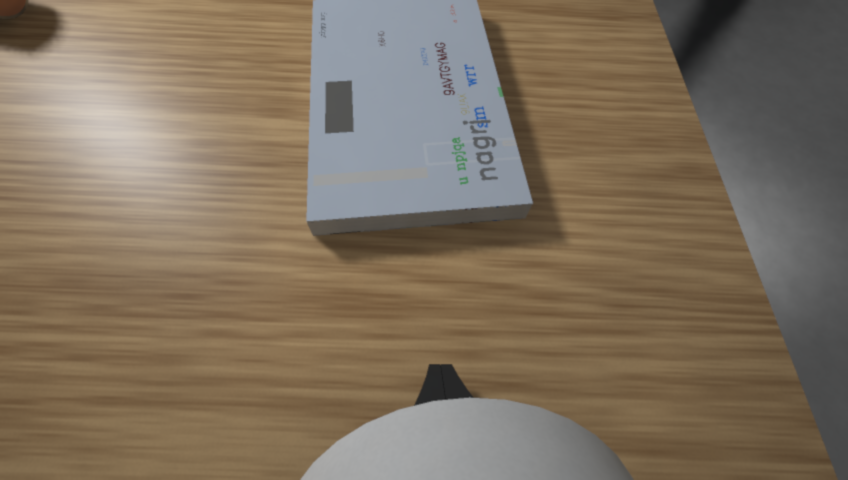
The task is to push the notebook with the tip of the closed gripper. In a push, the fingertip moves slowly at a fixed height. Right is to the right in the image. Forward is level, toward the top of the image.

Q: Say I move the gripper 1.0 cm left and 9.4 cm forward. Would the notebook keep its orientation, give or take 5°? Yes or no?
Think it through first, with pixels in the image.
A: The push goes from [440, 369] to [413, 154].
In the image, it goes mostly up.
The center of mass is at [406, 96].
The push's line passes through the center of mass.
Pushing up, through the center of mass, slides it with almost no turn.
Answer: Yes
